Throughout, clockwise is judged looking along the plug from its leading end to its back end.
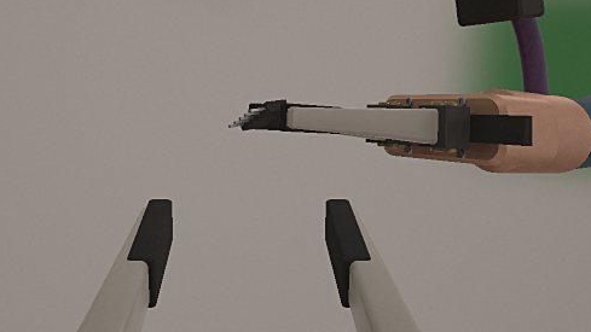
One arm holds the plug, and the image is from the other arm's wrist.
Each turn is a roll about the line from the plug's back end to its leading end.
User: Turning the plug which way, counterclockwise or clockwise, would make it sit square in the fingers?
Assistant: Clockwise
